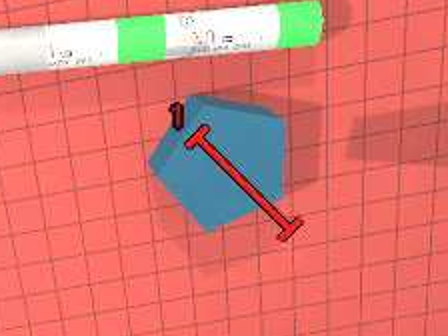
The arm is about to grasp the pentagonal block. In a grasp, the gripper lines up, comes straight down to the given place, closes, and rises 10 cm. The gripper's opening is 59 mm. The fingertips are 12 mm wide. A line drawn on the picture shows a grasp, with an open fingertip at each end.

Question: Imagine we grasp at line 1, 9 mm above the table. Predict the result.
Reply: A finger hits the pentagonal block on the way in.
